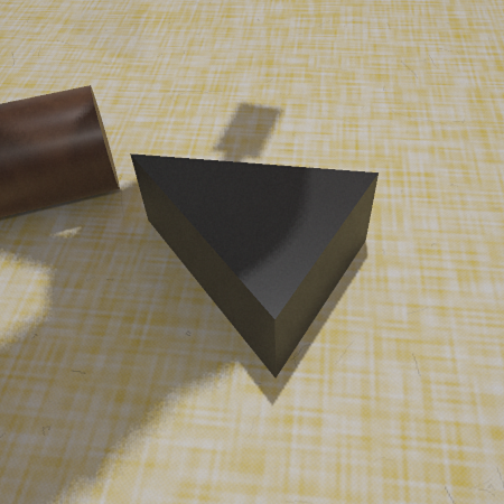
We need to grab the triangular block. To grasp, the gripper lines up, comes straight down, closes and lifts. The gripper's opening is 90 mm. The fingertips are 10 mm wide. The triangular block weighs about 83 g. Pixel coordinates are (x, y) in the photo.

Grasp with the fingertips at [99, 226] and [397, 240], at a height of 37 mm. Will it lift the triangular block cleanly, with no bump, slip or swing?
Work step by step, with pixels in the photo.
Way in: clear.
Between the pads: nothing. They close 2 mm short of it.
Answer: No
